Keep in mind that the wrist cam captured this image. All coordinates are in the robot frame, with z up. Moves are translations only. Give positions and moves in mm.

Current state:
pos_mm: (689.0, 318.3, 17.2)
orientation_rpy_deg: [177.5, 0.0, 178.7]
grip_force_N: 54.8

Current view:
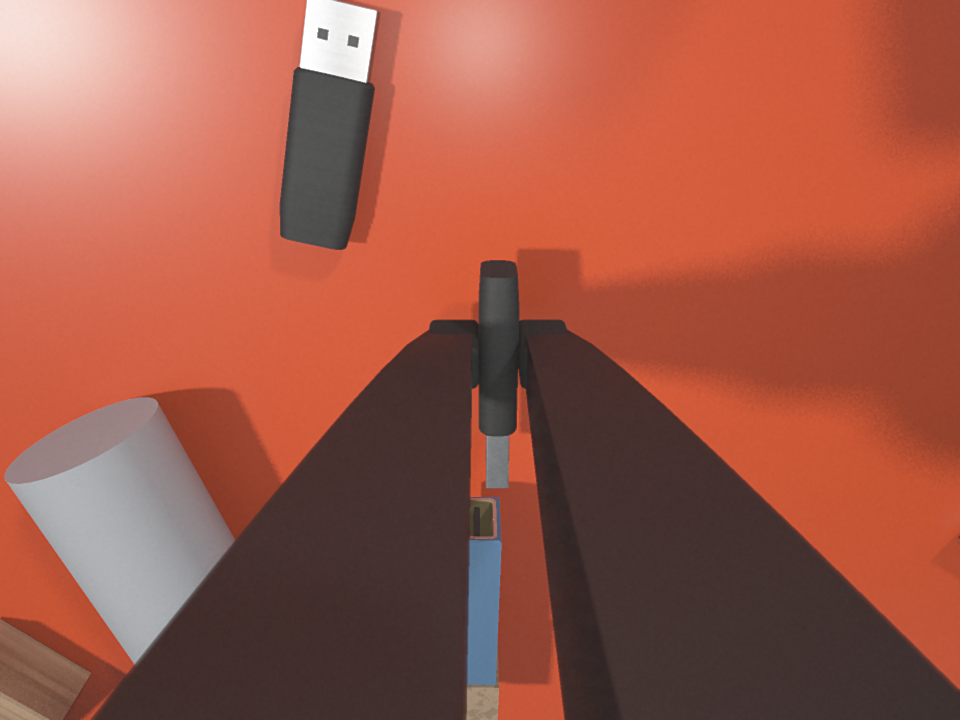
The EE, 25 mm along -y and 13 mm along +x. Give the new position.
(702.0, 293.3, 17.2)
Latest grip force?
54.8 N
